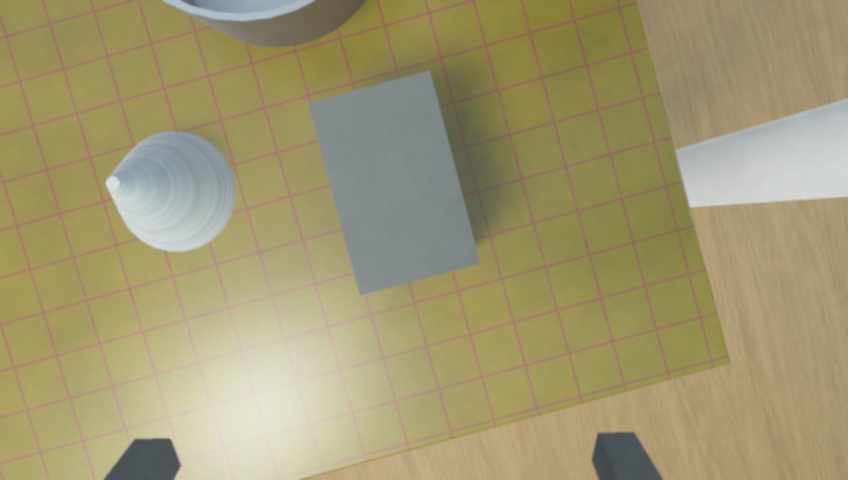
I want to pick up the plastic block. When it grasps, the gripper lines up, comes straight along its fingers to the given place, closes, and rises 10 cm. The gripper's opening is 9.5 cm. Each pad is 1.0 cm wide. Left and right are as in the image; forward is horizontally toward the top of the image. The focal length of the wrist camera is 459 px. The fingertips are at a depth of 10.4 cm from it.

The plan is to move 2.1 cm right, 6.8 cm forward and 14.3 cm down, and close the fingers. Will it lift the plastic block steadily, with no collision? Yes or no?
No
